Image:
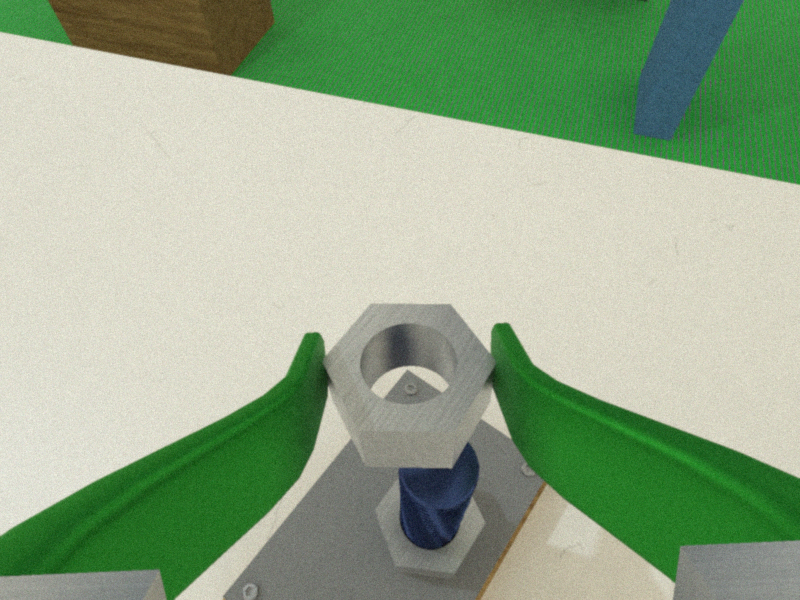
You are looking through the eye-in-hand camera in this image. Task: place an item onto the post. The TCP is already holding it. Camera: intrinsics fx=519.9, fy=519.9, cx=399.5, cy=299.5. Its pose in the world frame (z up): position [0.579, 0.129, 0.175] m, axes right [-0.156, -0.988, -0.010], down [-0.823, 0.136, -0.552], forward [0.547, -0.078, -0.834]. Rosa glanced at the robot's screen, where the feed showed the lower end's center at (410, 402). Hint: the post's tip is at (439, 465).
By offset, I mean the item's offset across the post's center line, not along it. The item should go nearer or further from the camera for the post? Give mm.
Nearer, 8.7 mm.
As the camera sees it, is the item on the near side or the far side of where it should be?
the far side
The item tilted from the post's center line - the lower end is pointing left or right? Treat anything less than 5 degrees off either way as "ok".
ok
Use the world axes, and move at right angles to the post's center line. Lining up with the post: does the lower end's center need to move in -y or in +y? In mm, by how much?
-y, 3.9 mm
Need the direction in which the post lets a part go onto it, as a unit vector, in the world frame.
[0.00, 0.00, -1.00]
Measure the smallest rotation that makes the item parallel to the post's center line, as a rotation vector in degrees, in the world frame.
[1, -8, 0]
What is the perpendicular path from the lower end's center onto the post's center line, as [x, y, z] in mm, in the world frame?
[-10.2, -3.9, 0.0]
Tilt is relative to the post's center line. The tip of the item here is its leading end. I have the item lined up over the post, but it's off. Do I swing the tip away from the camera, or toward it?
Away from the camera.
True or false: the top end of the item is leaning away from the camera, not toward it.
True
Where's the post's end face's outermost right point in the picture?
(477, 470)
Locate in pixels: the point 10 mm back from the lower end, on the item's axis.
(409, 373)
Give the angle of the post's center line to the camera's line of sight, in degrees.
16 degrees
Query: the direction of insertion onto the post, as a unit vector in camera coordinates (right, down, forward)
[0.01, 0.55, 0.83]
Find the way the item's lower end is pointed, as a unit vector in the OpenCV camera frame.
[0.04, 0.66, 0.75]
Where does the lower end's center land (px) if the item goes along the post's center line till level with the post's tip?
(410, 418)
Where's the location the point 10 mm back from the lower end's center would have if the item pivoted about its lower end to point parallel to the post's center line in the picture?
(411, 379)
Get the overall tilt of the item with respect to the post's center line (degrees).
8 degrees
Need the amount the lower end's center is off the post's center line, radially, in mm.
10.9 mm
